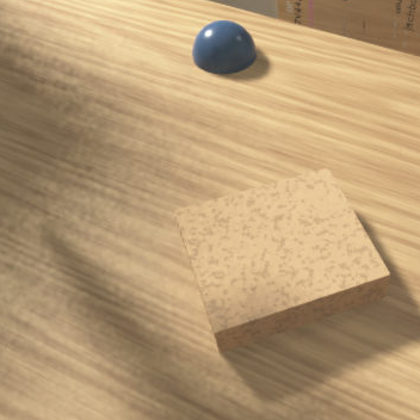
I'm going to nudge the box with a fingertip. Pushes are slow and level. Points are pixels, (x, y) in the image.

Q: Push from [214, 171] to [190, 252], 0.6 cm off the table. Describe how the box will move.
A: It slides, and turns counterclockwise by about 20° (seen from above).
